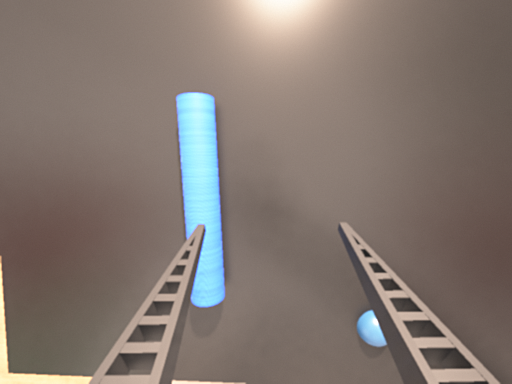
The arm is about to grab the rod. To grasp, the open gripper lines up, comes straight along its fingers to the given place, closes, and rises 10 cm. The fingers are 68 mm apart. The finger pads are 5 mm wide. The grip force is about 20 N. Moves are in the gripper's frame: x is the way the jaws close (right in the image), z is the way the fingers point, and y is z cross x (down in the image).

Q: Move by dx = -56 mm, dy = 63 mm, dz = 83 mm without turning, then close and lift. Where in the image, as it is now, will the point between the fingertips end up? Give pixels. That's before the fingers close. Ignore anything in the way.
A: (204, 221)

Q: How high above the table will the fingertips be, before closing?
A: 11 mm

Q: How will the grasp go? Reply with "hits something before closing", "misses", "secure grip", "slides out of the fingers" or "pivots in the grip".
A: secure grip

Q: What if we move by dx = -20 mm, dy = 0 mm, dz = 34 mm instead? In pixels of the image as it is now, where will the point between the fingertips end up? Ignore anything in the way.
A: (236, 192)

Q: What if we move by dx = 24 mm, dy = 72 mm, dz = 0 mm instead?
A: (303, 308)

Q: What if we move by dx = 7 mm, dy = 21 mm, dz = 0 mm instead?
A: (282, 256)

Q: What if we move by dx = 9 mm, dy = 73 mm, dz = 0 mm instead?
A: (282, 309)
